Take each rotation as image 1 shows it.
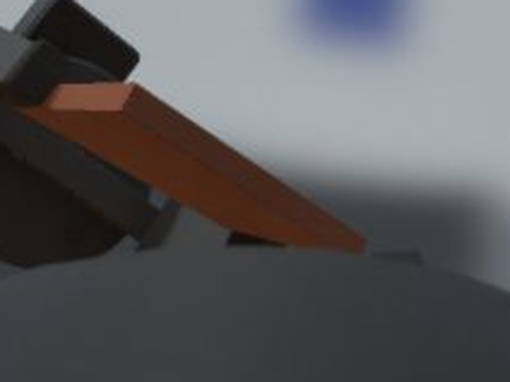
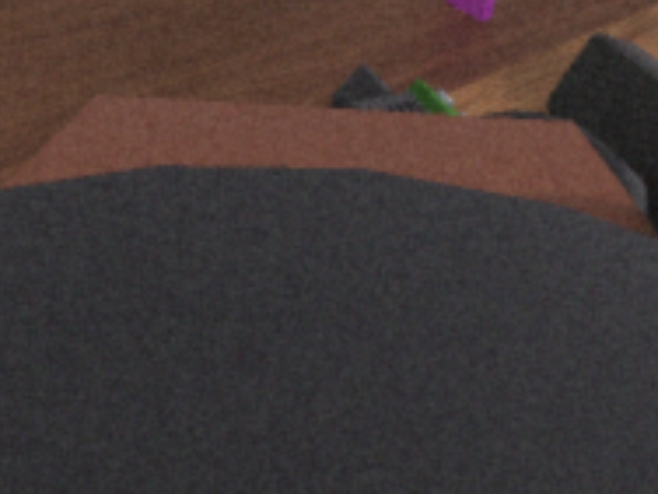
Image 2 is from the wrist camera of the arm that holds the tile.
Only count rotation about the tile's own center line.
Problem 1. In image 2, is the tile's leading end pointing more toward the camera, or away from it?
away

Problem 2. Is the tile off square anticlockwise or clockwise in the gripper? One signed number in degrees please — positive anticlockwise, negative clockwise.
+7.3

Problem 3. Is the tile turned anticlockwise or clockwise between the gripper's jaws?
anticlockwise
